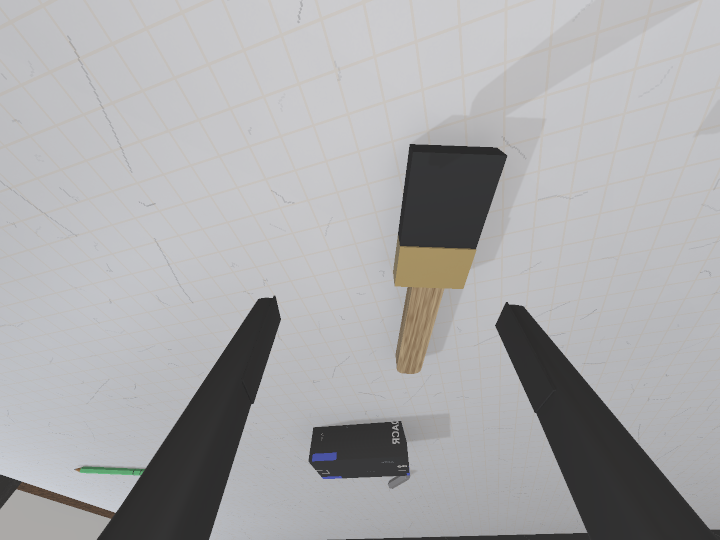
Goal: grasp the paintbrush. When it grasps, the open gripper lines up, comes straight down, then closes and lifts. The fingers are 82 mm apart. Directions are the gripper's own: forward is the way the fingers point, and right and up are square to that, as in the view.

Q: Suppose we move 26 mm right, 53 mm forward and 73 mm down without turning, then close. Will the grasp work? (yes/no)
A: yes

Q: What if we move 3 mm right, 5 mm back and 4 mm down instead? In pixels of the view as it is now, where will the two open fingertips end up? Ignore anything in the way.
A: (284, 325) and (509, 331)

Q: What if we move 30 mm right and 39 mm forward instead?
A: (360, 250) and (532, 254)
